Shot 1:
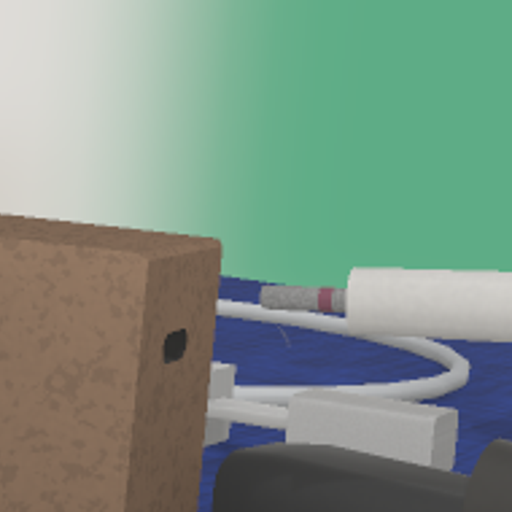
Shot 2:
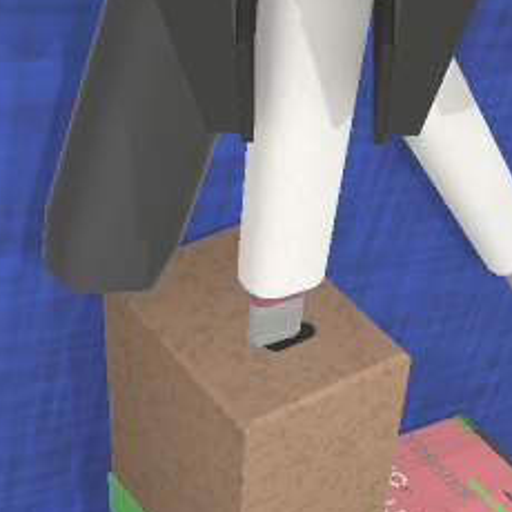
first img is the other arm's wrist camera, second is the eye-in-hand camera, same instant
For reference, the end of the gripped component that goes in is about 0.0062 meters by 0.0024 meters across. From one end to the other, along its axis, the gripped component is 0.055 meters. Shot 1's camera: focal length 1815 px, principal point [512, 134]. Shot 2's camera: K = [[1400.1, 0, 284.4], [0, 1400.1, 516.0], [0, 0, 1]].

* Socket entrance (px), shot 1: [175, 346]
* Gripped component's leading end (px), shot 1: [268, 297]
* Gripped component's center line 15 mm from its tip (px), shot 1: [414, 303]
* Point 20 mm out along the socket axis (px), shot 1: [373, 370]
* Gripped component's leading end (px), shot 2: [273, 334]
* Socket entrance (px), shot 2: [289, 336]
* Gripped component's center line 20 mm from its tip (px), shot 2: [291, 189]
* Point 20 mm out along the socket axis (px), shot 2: [300, 194]
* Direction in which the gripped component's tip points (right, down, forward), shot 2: [-0.10, 0.60, 0.79]
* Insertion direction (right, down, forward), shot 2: [-0.06, 0.65, 0.76]
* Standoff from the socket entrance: 7 mm
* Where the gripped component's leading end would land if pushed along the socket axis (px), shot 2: [270, 381]
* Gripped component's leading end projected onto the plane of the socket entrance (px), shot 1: [200, 289]
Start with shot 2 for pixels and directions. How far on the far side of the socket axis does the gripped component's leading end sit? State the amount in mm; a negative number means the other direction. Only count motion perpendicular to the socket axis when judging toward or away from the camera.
-8
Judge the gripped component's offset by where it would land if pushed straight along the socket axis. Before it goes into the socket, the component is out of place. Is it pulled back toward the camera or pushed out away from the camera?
Pulled back
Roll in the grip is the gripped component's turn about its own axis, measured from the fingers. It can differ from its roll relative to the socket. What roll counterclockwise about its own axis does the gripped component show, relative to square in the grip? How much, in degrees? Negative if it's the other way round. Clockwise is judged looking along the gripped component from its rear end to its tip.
29
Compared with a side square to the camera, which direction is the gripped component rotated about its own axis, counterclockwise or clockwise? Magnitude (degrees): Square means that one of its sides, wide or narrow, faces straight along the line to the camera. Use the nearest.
32° counterclockwise
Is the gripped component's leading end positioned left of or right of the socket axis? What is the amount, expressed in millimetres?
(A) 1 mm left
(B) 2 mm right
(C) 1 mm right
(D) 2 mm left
D
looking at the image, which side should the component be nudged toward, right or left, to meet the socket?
right
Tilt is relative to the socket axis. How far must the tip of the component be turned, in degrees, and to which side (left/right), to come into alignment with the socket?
2 degrees, right
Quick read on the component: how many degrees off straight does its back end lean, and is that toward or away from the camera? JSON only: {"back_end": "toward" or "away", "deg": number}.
{"back_end": "toward", "deg": 4}
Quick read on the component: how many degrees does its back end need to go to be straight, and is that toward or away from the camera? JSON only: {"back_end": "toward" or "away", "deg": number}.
{"back_end": "away", "deg": 4}
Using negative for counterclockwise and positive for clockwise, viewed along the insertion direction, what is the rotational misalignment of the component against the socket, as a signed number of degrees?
+7°
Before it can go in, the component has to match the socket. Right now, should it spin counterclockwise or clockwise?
counterclockwise
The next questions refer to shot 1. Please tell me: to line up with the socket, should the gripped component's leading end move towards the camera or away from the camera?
Towards
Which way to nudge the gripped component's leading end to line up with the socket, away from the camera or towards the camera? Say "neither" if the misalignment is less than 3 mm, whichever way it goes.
Towards
